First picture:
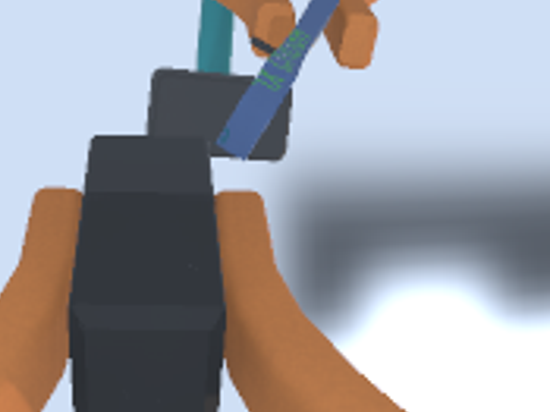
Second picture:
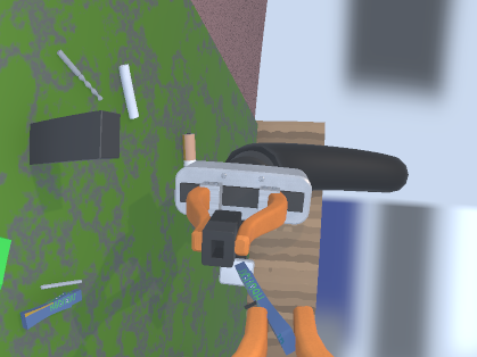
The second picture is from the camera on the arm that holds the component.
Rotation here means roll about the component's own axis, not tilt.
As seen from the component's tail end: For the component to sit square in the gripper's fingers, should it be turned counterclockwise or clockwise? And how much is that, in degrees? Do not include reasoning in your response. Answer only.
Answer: Clockwise, 18 degrees
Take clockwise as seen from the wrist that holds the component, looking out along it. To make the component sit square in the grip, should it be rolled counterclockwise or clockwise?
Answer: Clockwise
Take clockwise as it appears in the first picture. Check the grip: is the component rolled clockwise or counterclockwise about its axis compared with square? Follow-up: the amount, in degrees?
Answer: Clockwise, 18 degrees
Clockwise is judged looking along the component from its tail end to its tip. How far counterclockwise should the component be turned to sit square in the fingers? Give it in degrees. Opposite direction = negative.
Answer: -18
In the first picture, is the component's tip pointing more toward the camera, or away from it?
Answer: Toward
